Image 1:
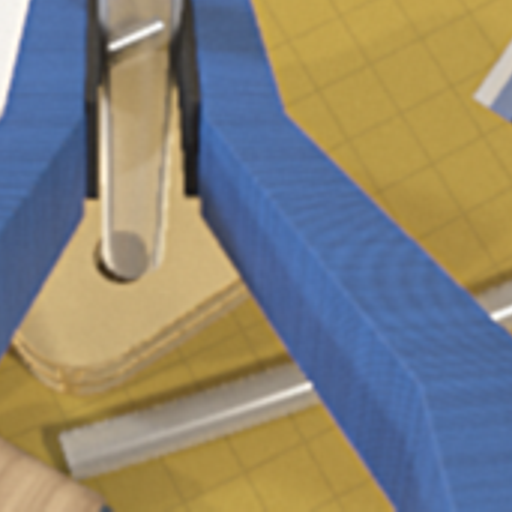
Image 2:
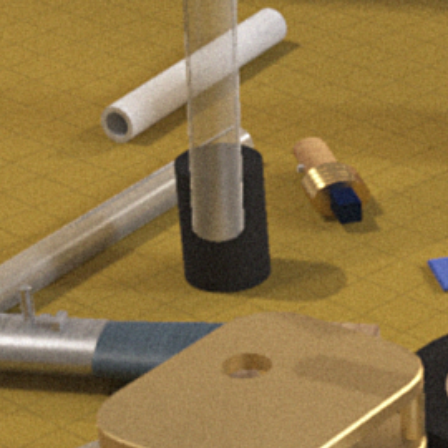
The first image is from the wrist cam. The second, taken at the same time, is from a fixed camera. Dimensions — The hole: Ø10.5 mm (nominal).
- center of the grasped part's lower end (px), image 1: (133, 251)
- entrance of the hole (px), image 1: (121, 257)
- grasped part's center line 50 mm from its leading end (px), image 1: (137, 103)
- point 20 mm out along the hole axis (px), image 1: (122, 227)
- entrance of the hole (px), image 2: (246, 365)
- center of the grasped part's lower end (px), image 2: (218, 226)
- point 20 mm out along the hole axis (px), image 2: (238, 276)
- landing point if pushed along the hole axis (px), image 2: (229, 353)
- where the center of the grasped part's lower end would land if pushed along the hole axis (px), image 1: (131, 290)
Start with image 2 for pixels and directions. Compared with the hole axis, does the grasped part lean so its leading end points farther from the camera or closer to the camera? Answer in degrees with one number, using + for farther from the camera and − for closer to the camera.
8.7
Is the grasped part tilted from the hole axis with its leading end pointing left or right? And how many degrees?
left, 2.3°
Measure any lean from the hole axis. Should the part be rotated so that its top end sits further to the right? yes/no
no
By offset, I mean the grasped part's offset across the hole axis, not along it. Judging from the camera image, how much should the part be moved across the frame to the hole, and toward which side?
3.2 mm toward the right
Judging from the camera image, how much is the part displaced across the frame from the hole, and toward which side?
3.2 mm toward the left
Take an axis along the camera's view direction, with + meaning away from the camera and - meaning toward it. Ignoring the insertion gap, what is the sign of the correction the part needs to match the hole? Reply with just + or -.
-
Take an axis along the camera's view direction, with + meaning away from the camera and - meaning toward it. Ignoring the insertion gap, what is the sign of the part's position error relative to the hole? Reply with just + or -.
+
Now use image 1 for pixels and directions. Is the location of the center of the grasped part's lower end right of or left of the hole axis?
right
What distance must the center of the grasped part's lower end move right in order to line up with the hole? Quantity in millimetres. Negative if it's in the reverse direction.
-1.7
